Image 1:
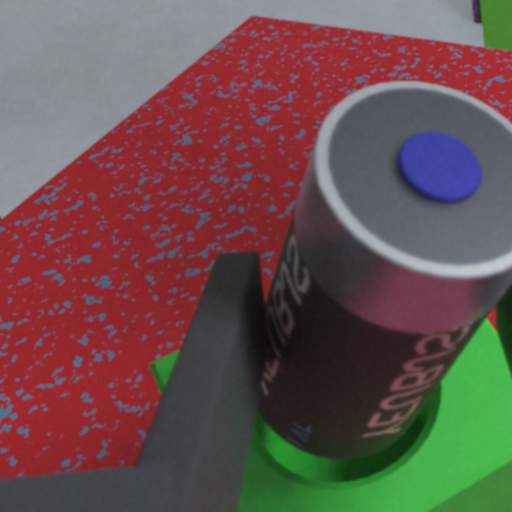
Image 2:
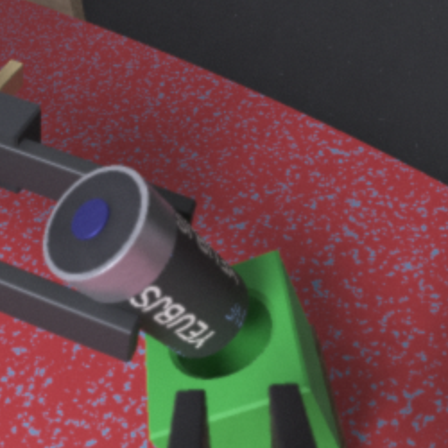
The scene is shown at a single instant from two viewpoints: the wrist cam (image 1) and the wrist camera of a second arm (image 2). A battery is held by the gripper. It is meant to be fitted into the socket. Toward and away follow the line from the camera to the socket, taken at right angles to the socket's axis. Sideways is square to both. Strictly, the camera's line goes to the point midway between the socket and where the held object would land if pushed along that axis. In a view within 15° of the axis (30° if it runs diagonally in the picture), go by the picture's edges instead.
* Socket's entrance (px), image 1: (342, 389)
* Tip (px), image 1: (338, 372)
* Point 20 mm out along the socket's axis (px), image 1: (334, 340)
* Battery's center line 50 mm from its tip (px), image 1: (415, 217)
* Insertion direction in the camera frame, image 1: [-0.05, 0.63, 0.78]
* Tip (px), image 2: (203, 309)
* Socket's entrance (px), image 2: (220, 330)
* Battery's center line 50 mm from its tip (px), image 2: (116, 239)
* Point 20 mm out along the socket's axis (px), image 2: (198, 292)
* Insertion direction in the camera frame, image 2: [0.26, 0.59, 0.77]
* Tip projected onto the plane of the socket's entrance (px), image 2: (215, 330)
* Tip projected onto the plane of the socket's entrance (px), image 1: (342, 398)
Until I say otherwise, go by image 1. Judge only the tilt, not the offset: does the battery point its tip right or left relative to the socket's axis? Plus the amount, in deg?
Left, 16 deg
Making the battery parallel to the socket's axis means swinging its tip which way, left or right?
Right
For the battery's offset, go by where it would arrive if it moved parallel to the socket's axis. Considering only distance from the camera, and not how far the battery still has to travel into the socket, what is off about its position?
It is too close to the camera
